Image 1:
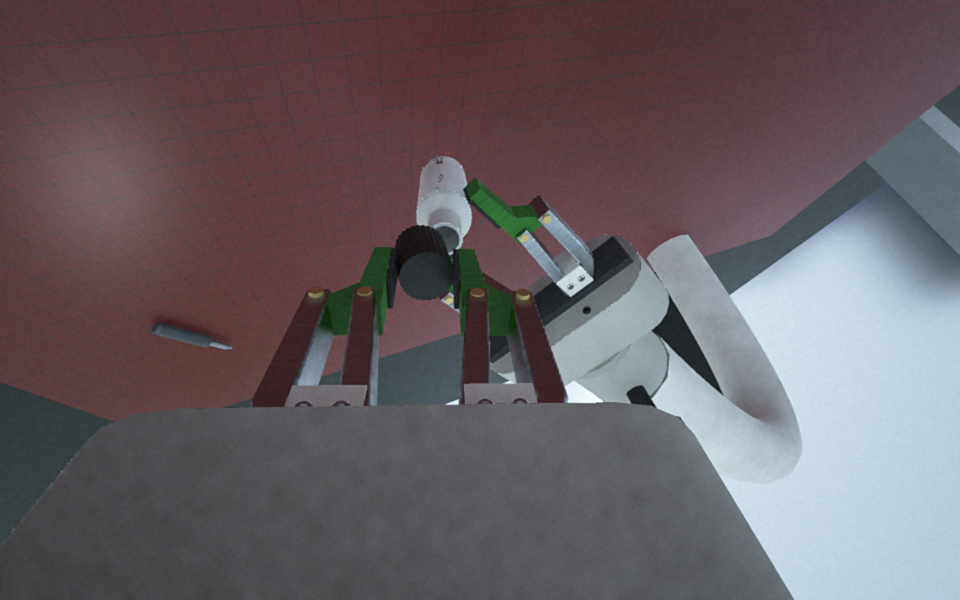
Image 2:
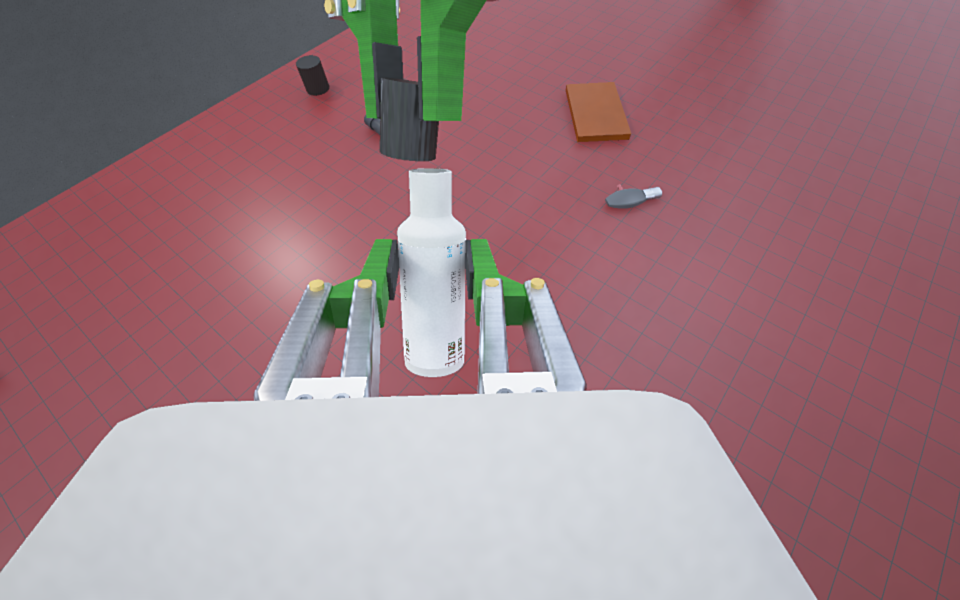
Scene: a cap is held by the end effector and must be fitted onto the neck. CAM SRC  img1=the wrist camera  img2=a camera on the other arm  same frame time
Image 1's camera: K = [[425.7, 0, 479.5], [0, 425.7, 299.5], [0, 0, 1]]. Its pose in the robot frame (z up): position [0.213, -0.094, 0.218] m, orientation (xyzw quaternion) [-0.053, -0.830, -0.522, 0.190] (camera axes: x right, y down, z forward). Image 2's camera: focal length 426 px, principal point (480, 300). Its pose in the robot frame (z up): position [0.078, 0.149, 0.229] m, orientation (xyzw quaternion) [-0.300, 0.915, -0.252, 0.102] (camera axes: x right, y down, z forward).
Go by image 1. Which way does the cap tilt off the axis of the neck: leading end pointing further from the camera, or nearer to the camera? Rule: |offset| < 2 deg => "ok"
ok

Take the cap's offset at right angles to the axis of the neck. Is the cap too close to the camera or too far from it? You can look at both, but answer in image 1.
Too far

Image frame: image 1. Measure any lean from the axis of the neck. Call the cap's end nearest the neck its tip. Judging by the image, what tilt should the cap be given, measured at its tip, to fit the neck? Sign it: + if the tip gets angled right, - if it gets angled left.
8.3°

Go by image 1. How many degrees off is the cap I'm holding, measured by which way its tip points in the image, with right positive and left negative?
-8.3°
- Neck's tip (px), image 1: (444, 239)
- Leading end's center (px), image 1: (420, 247)
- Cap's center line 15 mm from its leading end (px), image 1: (424, 264)
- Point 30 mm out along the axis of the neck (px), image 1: (445, 274)
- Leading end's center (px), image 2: (408, 154)
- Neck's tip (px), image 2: (430, 170)
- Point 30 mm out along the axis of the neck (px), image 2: (428, 81)
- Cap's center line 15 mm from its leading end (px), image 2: (410, 112)
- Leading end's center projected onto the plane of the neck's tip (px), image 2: (408, 168)
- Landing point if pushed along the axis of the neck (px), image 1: (420, 242)

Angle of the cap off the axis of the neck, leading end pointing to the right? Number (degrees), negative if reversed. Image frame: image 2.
-6.0

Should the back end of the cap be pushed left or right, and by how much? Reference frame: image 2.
Left, 6.0°
